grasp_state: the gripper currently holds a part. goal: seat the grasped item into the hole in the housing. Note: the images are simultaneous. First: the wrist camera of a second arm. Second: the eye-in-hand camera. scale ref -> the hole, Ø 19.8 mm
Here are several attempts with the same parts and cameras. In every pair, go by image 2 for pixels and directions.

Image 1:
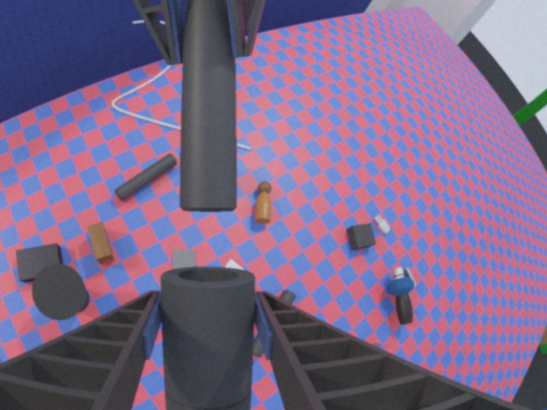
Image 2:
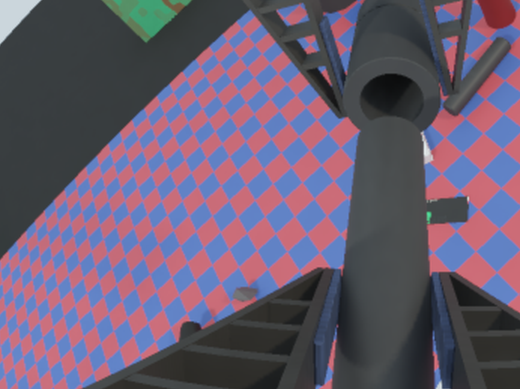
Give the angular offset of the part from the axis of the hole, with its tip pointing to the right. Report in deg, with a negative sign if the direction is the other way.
0

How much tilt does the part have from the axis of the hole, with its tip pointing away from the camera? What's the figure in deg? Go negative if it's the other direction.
0

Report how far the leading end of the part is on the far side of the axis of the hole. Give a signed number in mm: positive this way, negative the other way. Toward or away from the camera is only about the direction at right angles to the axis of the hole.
0.1

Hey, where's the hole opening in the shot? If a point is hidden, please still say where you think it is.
[391, 101]

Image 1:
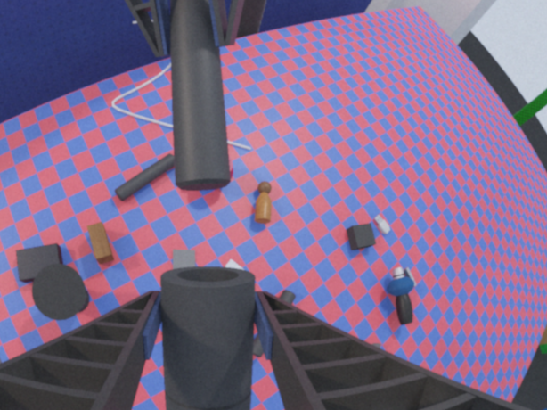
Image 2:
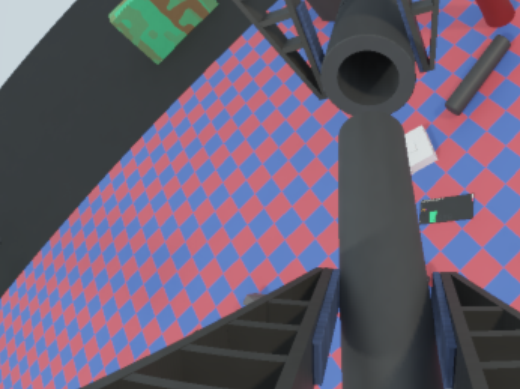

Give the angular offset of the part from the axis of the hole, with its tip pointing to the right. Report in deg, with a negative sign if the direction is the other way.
-6

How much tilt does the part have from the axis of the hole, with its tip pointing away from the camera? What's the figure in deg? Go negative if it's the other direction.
-3

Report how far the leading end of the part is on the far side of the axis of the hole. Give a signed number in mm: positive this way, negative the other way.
2.1

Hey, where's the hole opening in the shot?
[368, 78]
